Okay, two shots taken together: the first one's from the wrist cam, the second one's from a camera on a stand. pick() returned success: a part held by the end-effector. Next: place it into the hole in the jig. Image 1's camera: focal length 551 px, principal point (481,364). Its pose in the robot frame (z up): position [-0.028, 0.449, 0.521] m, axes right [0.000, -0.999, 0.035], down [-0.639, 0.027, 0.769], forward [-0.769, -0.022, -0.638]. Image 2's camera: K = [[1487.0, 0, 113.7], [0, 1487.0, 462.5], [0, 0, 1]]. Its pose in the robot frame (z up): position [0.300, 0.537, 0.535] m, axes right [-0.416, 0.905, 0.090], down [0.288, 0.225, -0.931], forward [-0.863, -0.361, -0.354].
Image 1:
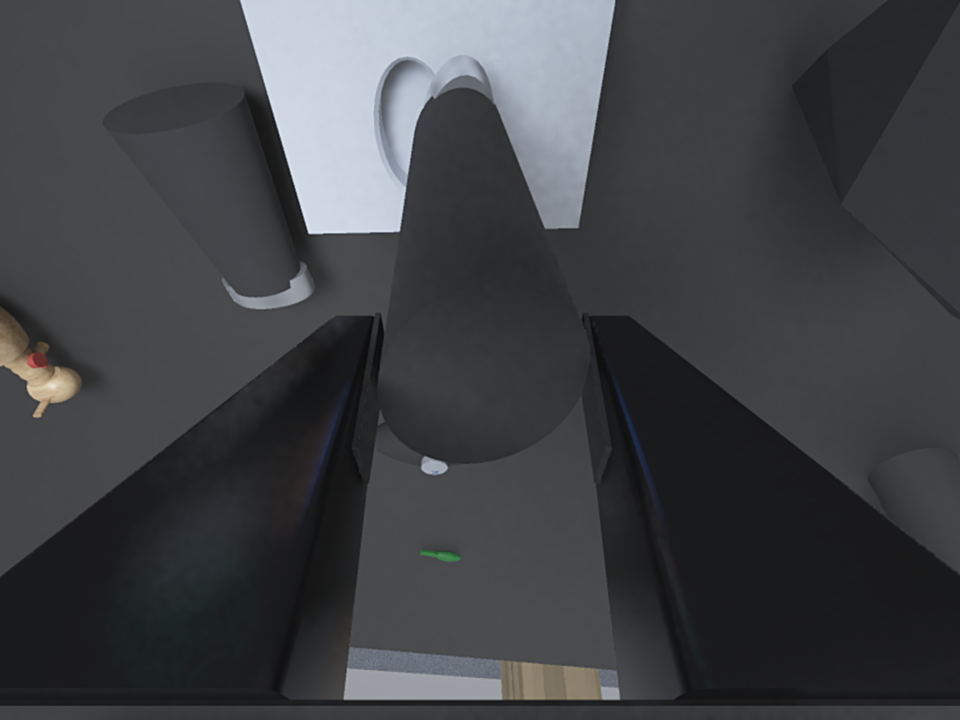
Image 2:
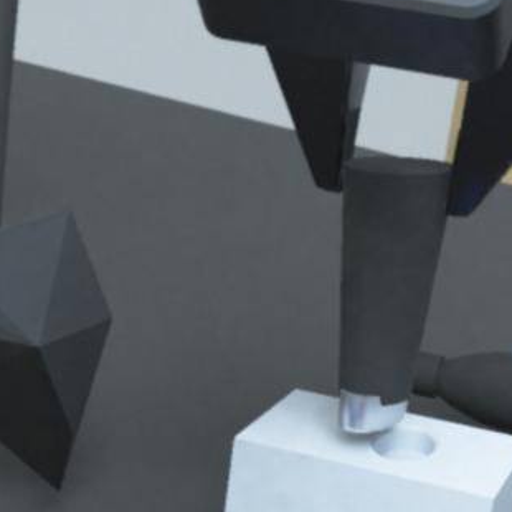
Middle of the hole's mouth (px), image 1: (414,135)
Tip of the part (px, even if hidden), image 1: (456,128)
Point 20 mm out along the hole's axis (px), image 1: (410,184)
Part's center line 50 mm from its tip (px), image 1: (472,291)
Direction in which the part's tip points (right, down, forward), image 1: [-0.08, -0.77, 0.63]
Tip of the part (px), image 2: (371,419)
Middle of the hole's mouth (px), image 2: (405,442)
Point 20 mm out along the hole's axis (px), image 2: (417,373)
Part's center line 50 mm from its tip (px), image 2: (392,239)
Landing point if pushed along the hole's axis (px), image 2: (368,439)
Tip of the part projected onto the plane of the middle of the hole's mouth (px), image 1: (455,115)

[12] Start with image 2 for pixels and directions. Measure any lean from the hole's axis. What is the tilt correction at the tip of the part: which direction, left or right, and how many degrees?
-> Left, 2°

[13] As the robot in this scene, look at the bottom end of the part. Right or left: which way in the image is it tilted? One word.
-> right

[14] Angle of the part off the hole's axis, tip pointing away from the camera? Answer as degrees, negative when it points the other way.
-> -1

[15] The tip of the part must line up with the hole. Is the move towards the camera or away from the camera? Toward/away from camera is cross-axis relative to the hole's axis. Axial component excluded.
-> Away

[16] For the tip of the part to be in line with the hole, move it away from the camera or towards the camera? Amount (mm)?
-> Away, 2.3 mm

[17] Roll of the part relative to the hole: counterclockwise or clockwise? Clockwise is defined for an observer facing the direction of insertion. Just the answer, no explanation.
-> Clockwise

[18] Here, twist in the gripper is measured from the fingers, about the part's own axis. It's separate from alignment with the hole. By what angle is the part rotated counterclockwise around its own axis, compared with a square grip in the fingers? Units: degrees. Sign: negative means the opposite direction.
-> -8

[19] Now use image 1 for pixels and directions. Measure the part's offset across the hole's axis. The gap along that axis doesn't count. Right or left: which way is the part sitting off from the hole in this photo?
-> right
